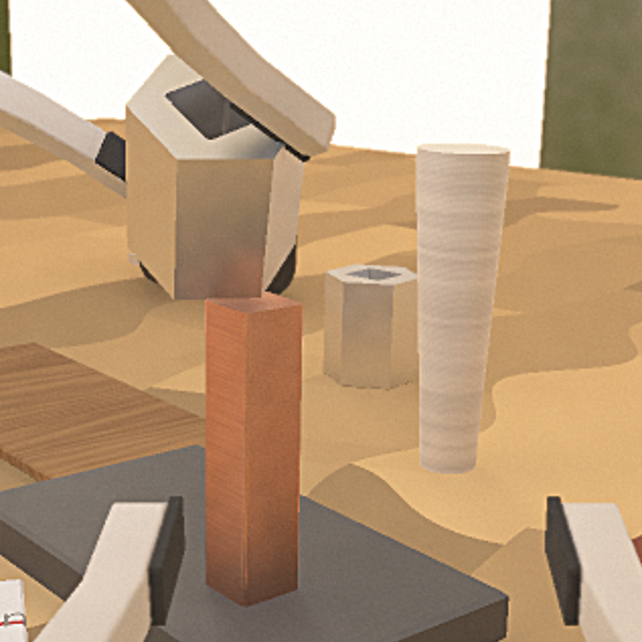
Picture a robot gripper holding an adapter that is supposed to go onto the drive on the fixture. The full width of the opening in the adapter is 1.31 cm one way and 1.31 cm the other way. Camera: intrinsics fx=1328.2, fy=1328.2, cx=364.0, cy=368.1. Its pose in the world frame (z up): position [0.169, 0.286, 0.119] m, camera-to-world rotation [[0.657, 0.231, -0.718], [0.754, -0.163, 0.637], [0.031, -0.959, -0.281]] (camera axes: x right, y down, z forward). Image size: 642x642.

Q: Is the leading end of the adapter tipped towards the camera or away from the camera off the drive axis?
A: away
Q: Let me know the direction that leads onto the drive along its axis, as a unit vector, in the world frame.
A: [0.00, 0.00, -1.00]
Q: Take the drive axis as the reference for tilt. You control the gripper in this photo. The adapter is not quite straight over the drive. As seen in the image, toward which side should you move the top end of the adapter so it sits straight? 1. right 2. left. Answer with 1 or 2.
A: 2
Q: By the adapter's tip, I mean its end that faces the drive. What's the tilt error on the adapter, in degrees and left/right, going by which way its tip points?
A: 3° left
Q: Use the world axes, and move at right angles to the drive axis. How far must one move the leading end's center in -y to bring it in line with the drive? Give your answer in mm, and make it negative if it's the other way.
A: +0.6
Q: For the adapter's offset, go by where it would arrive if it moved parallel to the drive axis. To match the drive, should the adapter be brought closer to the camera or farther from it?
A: Closer
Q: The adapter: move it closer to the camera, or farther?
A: Closer
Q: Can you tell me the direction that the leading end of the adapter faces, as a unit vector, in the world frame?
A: [-0.48, 0.29, -0.83]
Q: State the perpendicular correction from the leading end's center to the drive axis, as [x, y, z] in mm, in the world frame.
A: [13.5, -0.6, 0.0]
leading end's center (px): (212, 246)
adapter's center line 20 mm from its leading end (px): (216, 162)
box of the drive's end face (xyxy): [202, 290, 305, 313]
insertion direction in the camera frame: [-0.03, 0.96, 0.28]
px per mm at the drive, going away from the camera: 1.4
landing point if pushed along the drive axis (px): (212, 286)
